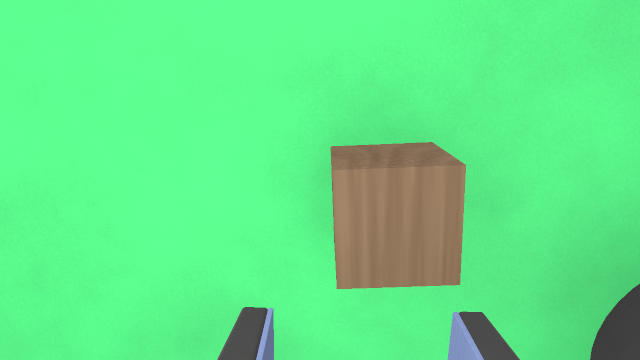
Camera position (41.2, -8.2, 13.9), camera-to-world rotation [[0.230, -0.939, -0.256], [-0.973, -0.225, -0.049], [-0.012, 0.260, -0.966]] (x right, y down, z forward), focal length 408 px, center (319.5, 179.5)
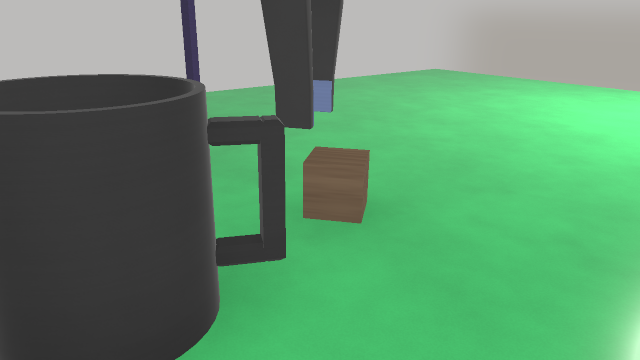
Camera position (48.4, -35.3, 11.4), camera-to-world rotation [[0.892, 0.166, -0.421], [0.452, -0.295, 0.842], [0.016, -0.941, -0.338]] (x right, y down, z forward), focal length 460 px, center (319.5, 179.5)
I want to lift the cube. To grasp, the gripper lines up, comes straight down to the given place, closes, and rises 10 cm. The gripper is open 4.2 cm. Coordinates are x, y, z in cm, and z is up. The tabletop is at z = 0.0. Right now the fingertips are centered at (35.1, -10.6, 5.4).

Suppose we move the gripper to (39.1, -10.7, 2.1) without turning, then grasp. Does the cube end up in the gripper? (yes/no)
yes

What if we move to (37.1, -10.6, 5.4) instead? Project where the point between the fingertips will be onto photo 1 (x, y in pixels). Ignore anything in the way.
(382, 276)

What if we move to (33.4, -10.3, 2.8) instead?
(332, 337)

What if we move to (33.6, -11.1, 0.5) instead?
(351, 296)

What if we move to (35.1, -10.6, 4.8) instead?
(359, 330)
